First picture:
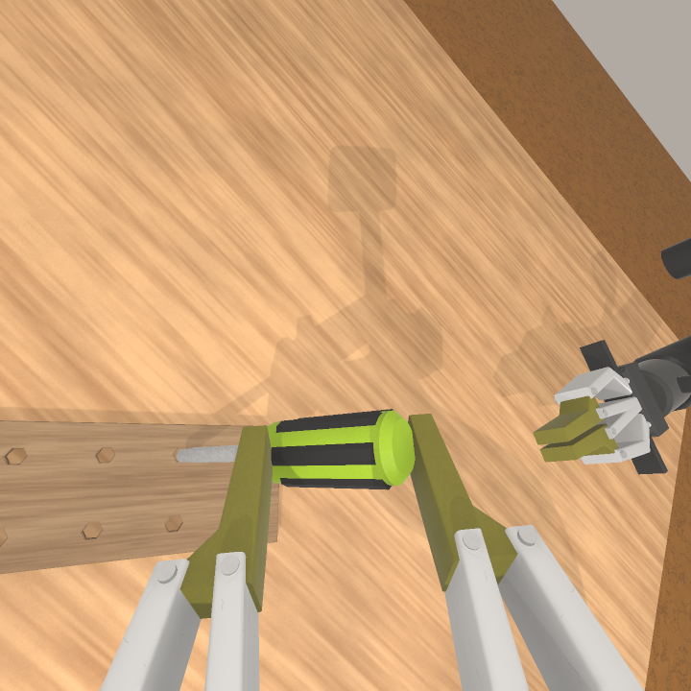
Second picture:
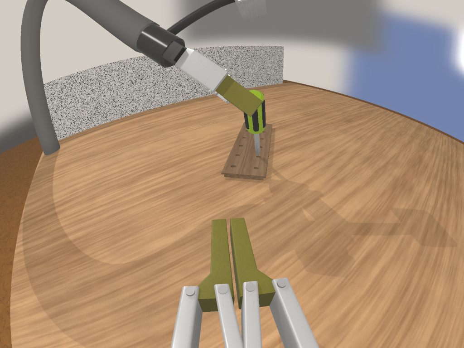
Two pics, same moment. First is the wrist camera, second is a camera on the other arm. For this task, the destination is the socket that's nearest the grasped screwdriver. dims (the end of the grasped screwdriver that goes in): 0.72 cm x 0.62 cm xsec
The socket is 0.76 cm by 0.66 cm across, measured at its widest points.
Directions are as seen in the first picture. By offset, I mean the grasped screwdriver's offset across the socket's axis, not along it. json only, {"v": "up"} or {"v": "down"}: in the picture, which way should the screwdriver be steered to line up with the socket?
{"v": "up"}

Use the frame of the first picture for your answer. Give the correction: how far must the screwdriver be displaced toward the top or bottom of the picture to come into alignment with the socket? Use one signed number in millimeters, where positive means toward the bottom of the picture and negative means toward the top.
-0.9 mm

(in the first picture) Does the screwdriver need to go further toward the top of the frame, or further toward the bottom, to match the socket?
Further toward the top

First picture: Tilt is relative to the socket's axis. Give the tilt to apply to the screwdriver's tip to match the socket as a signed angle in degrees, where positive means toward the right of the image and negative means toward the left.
+31°

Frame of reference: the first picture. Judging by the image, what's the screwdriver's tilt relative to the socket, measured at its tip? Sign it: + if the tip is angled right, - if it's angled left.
-31°
